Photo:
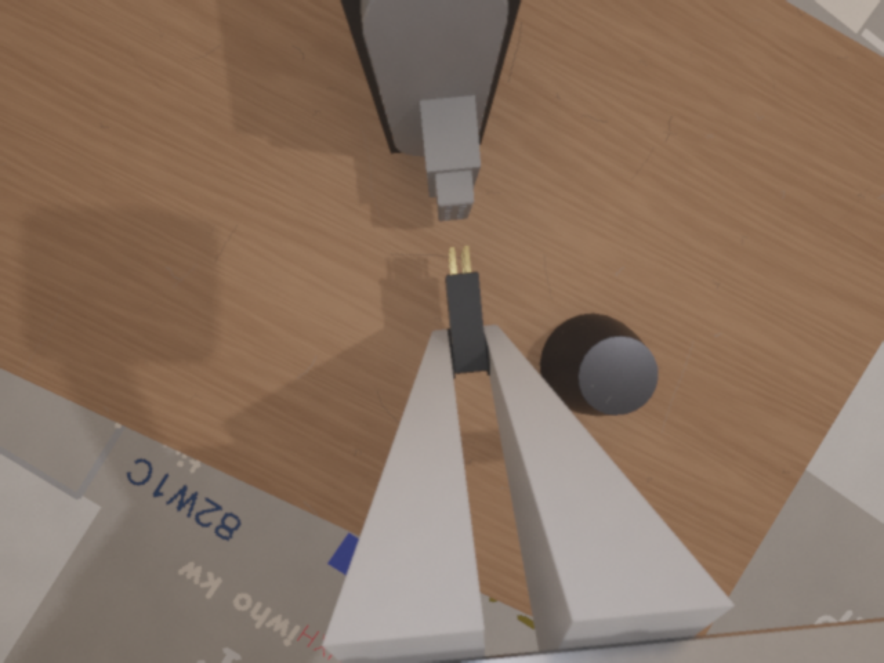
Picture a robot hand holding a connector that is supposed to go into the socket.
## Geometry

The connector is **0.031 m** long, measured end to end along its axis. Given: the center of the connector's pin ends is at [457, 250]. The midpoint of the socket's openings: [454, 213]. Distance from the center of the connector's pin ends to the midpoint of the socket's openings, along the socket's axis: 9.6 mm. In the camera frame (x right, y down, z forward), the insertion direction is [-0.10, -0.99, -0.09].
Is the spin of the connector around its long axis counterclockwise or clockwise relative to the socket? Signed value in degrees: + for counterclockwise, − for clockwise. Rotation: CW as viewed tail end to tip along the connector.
0
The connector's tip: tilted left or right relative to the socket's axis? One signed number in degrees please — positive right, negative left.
0
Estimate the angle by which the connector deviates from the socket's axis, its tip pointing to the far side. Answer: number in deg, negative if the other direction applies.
0
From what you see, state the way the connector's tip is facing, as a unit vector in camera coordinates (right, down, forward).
[-0.10, -0.99, -0.09]
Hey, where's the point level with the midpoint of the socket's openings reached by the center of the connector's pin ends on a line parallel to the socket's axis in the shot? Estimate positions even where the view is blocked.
[454, 213]
